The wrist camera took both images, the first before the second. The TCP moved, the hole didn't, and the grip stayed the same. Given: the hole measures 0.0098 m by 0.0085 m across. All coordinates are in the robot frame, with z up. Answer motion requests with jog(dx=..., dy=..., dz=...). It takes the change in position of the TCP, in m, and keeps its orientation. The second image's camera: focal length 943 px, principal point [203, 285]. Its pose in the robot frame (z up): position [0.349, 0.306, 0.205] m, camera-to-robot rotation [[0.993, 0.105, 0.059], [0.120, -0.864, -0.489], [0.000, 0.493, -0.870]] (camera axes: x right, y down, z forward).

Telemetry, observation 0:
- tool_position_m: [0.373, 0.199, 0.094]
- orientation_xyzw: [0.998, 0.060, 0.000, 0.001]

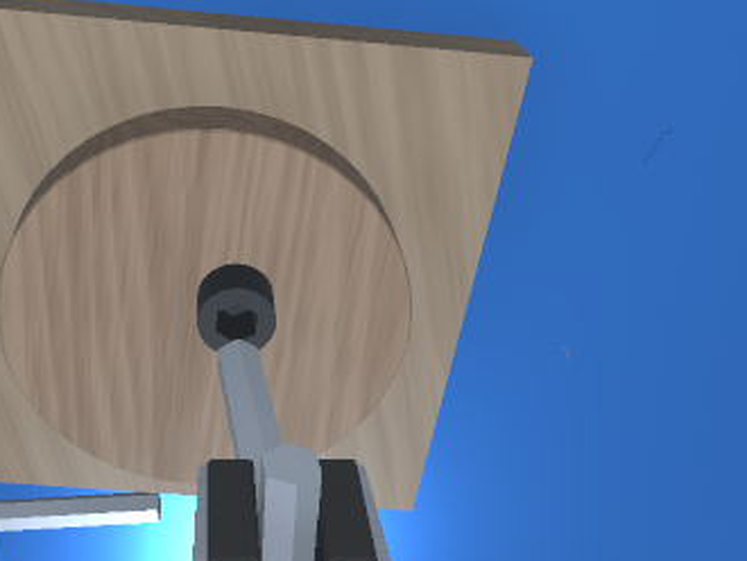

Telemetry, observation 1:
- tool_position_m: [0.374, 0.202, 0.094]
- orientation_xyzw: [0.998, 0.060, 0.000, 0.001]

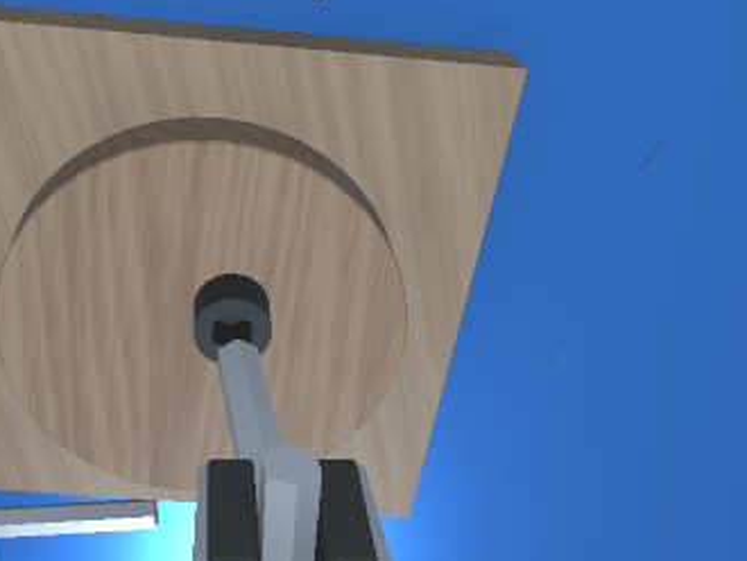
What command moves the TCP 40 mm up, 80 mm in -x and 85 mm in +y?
jog(dx=-0.080, dy=0.085, dz=0.040)

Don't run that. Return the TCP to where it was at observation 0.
jog(dx=-0.001, dy=-0.003, dz=0.000)
